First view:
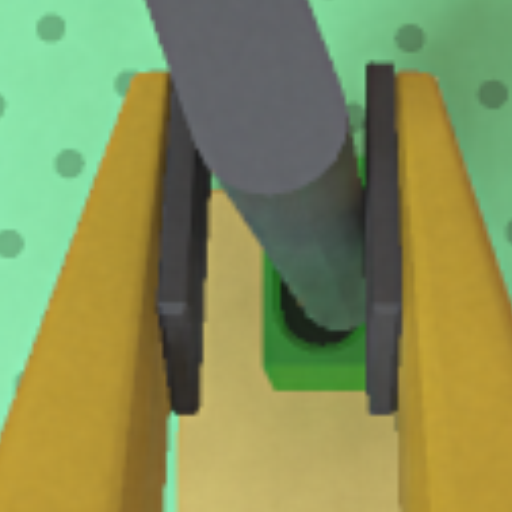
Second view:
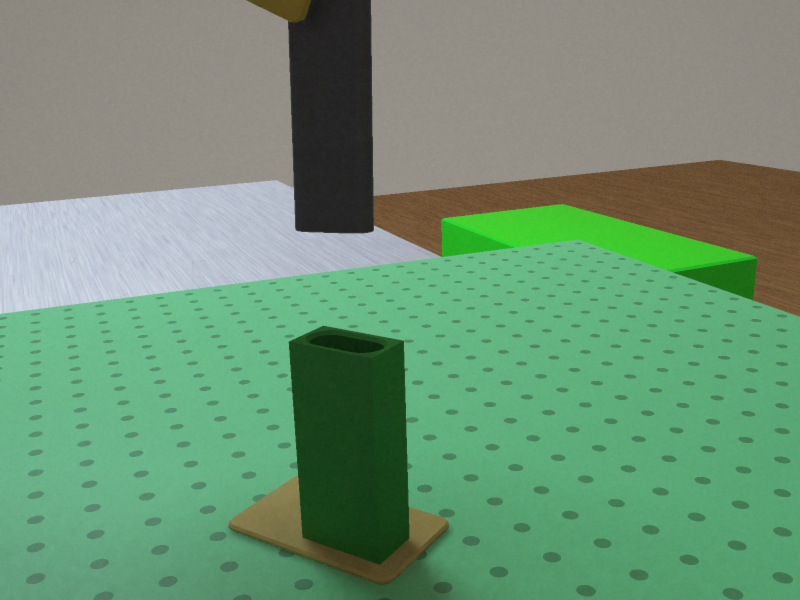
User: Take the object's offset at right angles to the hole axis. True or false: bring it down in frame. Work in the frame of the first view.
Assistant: False
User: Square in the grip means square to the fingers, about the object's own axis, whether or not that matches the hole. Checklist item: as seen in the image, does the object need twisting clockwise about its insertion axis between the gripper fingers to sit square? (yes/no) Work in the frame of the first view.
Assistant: Yes
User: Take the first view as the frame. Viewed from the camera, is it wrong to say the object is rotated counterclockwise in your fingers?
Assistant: No
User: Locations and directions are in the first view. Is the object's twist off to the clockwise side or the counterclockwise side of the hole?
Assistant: counterclockwise
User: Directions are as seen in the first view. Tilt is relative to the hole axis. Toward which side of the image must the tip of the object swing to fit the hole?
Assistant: Left
